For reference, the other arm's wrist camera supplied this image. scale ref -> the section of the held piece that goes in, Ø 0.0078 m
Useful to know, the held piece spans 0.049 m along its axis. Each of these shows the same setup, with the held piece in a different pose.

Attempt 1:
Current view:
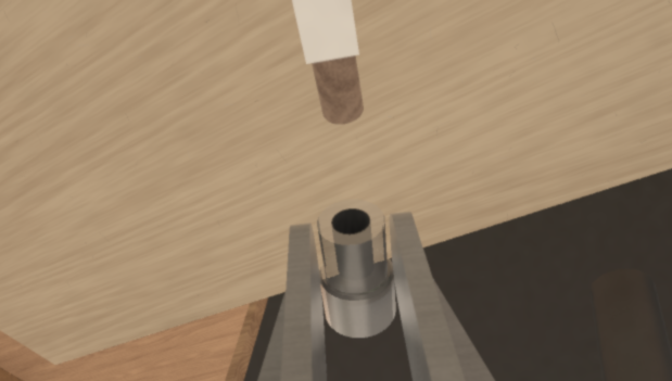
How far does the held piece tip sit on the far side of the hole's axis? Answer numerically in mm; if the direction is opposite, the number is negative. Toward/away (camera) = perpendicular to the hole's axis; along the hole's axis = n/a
-1.5
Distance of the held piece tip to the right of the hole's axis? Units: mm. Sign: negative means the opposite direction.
0.9
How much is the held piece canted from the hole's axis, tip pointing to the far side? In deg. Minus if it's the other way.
4
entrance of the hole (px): [350, 221]
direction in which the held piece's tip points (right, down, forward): [0.13, 0.64, 0.76]

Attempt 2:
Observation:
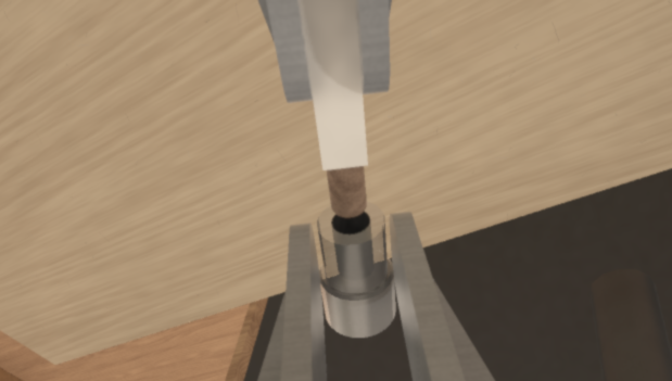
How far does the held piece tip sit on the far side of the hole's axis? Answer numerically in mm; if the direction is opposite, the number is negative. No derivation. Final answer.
0.0
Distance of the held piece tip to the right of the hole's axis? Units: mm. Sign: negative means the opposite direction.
0.0
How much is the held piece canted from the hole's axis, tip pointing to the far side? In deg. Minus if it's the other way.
0
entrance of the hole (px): [350, 221]
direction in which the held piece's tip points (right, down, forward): [0.07, 0.70, 0.71]

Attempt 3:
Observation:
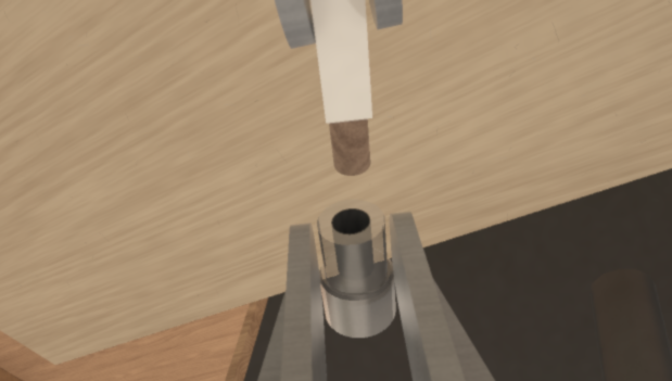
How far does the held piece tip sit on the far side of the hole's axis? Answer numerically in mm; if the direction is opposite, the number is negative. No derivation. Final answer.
3.3
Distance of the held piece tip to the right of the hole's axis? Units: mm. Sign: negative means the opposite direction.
1.6
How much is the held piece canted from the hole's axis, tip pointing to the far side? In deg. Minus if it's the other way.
0
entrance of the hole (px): [350, 221]
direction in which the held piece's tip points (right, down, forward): [0.06, 0.70, 0.72]

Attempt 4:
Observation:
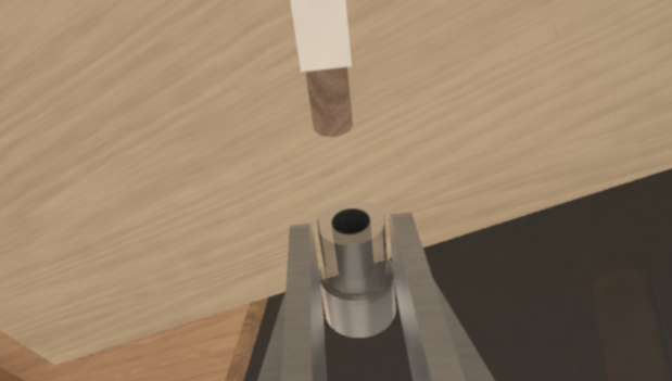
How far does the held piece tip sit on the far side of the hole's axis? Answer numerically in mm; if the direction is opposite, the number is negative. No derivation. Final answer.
0.7
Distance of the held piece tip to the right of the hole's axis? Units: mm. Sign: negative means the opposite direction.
-1.4
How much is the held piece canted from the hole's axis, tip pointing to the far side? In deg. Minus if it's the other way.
-3
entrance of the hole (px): [350, 221]
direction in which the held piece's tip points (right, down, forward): [0.07, 0.73, 0.68]

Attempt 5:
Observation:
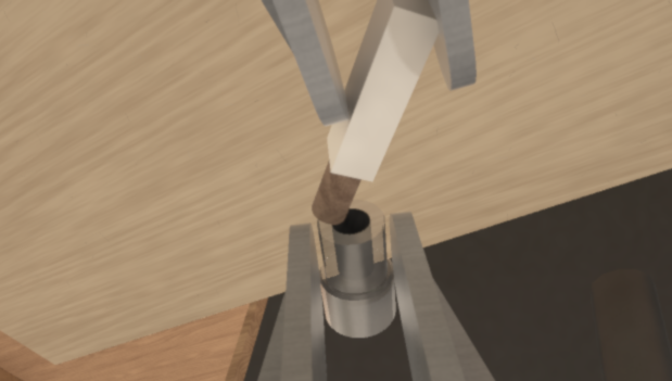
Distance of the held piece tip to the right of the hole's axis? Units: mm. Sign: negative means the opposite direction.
-4.8
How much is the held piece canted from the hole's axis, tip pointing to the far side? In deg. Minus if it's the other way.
0
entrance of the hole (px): [350, 221]
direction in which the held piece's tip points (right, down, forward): [-0.33, 0.69, 0.64]

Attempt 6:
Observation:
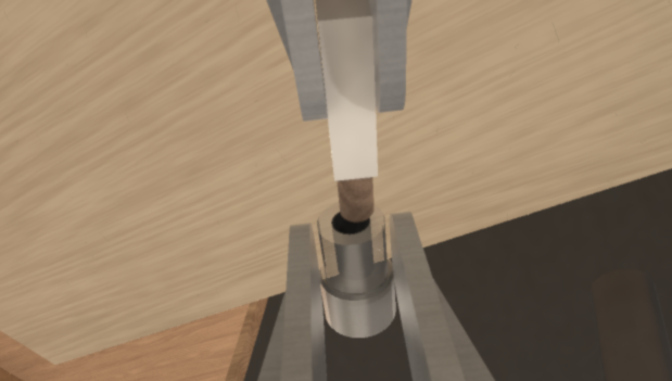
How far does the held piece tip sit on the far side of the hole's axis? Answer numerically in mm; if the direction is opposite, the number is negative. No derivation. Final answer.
3.1
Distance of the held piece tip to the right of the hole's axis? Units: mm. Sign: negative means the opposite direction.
1.7
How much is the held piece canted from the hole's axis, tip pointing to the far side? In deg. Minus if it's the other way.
4
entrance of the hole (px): [350, 221]
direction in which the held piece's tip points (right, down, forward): [0.04, 0.65, 0.76]
